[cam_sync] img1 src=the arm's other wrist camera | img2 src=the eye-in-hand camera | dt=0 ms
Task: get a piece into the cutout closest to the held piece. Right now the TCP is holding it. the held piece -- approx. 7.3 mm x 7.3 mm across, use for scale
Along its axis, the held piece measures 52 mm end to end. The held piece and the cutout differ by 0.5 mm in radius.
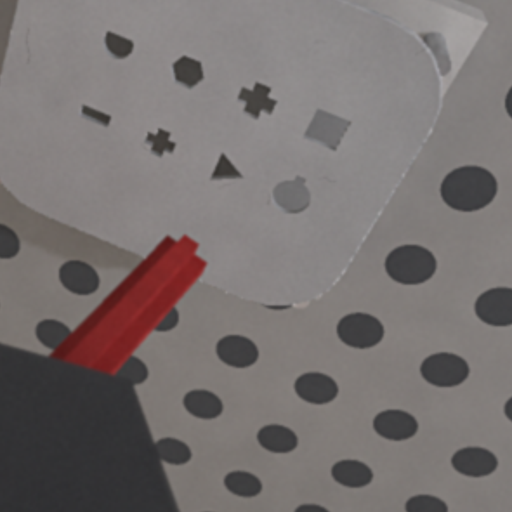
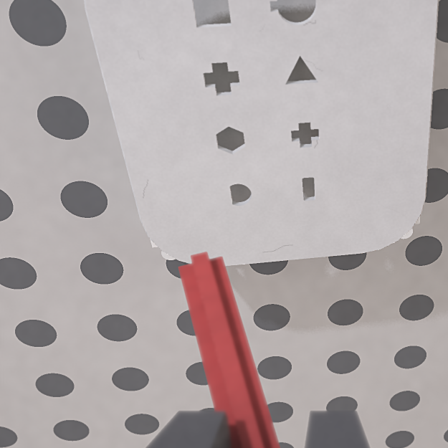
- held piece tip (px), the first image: [185, 253]
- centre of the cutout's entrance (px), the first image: [256, 101]
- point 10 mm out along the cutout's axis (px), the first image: [251, 119]
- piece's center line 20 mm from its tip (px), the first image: [105, 339]
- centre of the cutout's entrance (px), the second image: [221, 79]
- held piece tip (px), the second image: [201, 265]
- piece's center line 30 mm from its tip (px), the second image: [247, 431]
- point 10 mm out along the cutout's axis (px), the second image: [220, 97]
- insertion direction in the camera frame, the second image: [-0.15, -0.61, 0.77]
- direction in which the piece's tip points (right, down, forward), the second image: [-0.35, -0.78, 0.51]
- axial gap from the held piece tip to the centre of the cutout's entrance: 65.9 mm
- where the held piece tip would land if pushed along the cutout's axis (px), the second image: [213, 95]
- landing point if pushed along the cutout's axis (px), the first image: [244, 84]
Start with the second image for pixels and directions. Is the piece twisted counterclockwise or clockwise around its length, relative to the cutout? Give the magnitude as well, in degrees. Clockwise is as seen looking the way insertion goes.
clockwise, 0.9°
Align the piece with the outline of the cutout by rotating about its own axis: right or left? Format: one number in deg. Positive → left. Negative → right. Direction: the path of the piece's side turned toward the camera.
0.9
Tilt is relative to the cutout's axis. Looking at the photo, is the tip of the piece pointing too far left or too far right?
It's pointing too far left.
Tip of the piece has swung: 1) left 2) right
1
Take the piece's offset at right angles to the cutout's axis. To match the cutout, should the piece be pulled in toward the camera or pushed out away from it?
Pulled in
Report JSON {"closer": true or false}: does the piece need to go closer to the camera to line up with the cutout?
{"closer": true}
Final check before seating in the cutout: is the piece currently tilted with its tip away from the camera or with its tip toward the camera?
It is tilted with its tip 15.0° toward the camera.
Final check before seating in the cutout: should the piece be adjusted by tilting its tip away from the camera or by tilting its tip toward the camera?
It should be adjusted by tilting its tip 15.0° away from the camera.
